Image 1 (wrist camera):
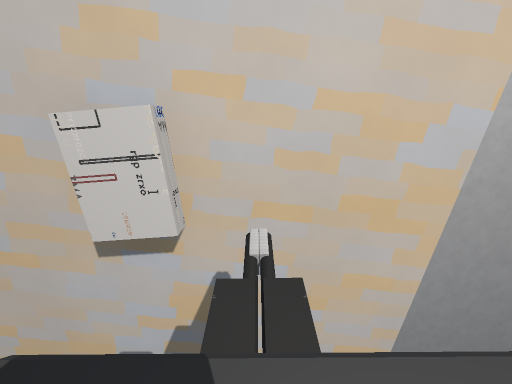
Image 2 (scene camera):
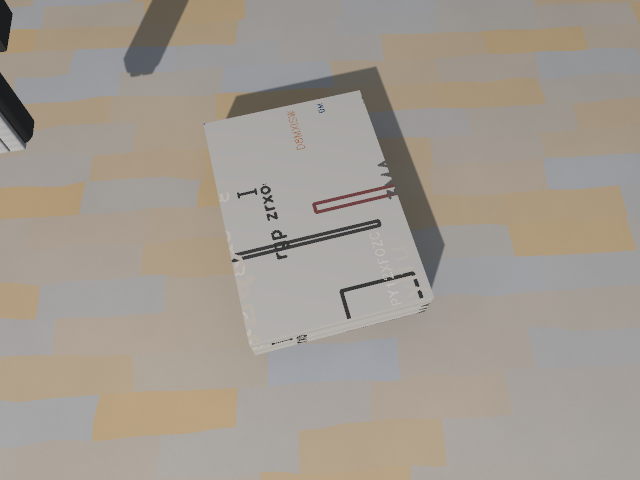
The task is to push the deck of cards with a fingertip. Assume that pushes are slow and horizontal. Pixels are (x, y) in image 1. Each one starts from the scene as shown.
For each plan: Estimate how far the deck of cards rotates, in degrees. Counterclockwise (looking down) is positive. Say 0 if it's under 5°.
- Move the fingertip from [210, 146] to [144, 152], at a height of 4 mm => 13
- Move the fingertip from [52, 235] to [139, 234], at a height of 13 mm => 32
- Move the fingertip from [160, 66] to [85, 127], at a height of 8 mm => 19
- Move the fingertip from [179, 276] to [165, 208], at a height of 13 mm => 14
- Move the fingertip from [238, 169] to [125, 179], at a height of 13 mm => 0
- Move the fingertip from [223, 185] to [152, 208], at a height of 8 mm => -24
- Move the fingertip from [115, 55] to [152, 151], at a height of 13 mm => -22
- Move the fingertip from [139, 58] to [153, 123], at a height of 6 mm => -10
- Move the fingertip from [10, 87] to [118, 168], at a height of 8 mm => -15
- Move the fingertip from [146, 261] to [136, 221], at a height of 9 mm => 0
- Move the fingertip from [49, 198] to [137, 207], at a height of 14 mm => 37
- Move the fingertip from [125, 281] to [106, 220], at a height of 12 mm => -10
